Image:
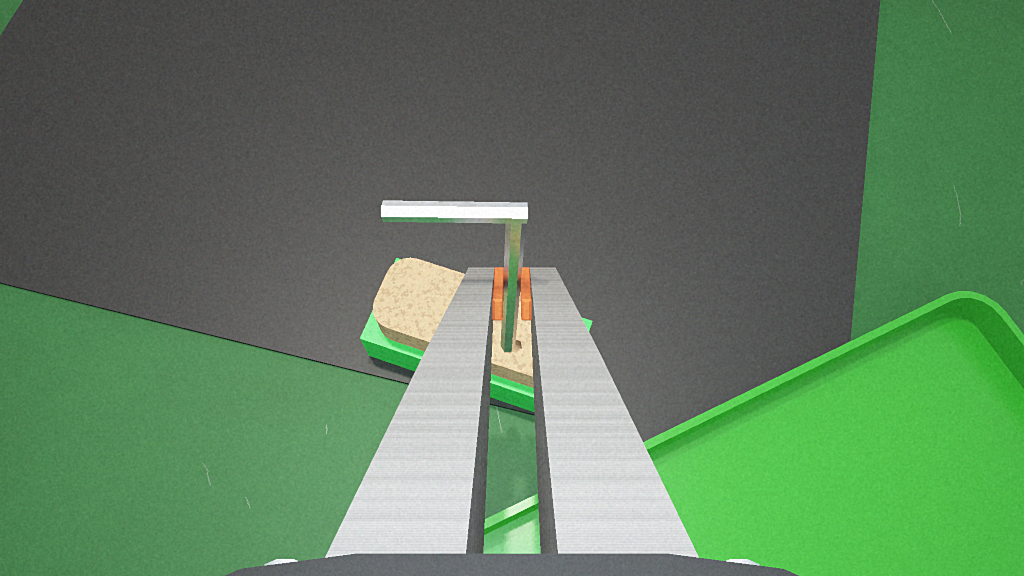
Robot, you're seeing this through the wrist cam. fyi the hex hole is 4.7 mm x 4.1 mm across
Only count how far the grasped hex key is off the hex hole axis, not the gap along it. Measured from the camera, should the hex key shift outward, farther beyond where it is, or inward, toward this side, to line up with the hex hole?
Outward

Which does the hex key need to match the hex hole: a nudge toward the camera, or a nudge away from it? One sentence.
It needs a nudge away from the camera.

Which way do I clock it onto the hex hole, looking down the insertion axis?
Clockwise

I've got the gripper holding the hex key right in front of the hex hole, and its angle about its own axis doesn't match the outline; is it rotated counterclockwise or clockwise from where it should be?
It's rotated 19° counterclockwise from where it should be.

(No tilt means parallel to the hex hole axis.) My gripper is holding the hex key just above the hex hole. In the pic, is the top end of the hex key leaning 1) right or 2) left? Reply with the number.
1

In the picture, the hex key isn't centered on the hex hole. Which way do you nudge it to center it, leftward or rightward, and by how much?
Rightward, 2 mm
